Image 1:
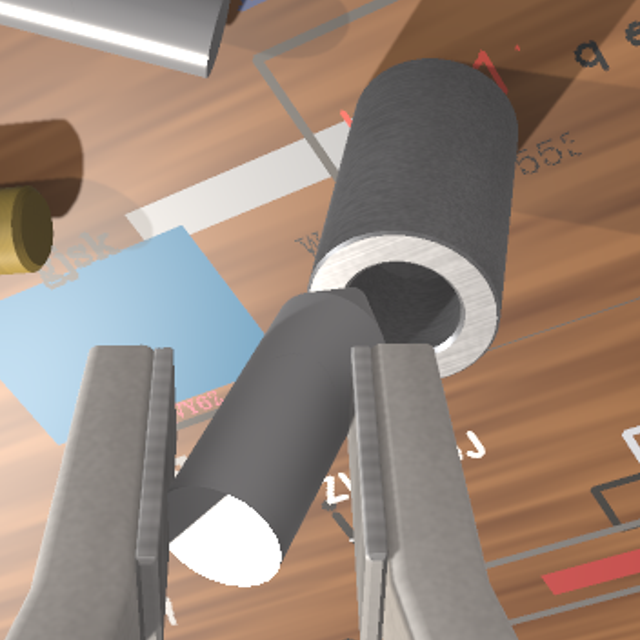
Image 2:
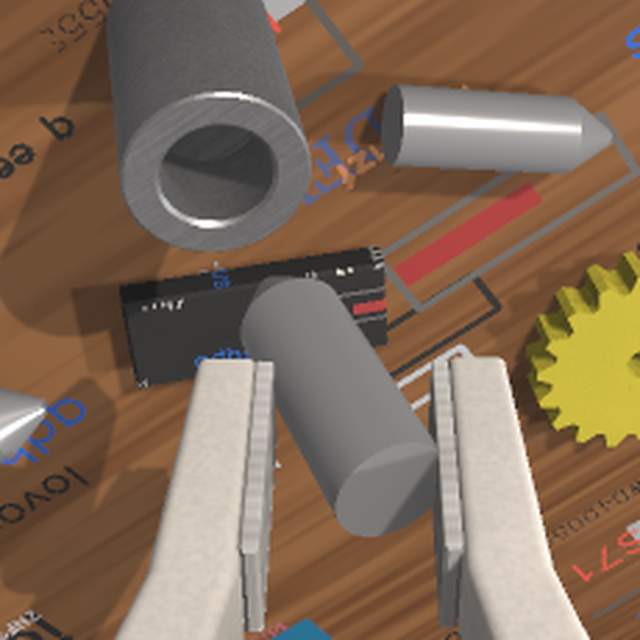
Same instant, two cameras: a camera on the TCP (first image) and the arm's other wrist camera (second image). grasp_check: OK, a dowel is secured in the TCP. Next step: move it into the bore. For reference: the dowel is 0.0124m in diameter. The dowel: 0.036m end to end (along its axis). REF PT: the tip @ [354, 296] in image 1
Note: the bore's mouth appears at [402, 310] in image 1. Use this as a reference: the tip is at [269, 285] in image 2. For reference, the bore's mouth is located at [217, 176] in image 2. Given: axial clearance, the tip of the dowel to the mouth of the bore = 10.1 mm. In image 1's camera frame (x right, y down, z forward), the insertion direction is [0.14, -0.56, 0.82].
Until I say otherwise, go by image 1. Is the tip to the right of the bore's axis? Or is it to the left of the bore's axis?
left
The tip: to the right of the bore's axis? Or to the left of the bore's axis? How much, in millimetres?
left, 5.6 mm
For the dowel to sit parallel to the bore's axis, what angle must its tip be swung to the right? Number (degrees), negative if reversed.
-12
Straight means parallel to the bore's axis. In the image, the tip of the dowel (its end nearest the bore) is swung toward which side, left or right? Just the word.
right
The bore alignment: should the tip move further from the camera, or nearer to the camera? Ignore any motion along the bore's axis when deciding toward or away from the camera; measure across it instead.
further
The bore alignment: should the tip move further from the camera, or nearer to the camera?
further
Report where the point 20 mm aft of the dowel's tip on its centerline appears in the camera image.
[286, 417]
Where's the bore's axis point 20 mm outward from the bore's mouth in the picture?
[380, 429]
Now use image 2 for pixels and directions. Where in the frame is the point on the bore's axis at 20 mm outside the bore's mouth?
[237, 275]
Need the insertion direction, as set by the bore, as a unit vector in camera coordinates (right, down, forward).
[-0.24, -0.55, 0.80]
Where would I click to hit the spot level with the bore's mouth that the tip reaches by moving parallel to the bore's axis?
[258, 237]
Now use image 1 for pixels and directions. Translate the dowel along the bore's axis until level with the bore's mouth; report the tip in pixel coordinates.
[367, 241]
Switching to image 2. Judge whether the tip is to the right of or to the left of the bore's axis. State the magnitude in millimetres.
right, 3.3 mm
